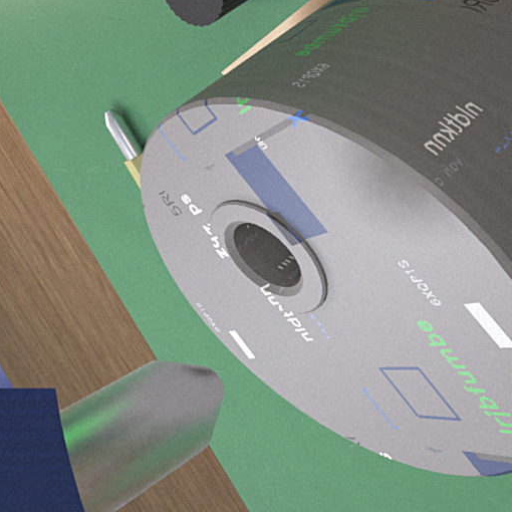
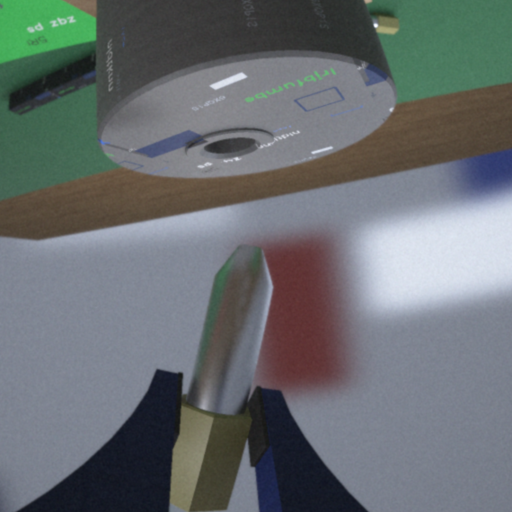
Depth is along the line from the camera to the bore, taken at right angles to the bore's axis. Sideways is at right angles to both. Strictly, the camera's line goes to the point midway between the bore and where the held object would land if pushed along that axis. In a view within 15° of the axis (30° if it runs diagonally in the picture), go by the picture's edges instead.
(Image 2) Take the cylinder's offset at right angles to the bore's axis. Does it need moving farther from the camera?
Yes.
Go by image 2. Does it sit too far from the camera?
No.
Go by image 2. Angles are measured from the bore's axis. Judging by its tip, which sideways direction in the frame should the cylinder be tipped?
Left
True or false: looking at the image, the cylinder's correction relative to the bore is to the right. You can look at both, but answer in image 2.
False
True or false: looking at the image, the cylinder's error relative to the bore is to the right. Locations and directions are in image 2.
True
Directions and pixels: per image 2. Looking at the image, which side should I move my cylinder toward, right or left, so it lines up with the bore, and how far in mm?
Left, 1.6 mm
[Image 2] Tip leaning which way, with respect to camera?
Away from the camera.
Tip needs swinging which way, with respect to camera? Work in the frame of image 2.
Toward the camera.
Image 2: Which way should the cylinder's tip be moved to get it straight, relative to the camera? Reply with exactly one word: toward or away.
toward
